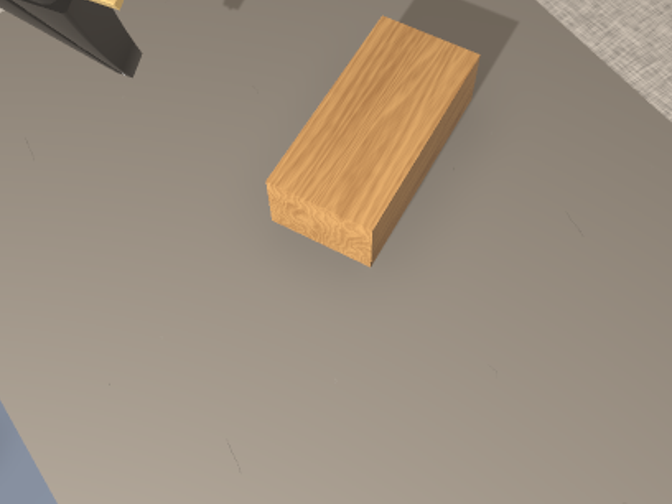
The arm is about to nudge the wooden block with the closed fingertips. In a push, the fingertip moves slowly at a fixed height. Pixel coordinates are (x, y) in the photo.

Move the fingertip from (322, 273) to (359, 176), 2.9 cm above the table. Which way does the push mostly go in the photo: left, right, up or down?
up

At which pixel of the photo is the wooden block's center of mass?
(376, 137)

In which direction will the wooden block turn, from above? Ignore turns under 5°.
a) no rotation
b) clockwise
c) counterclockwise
a
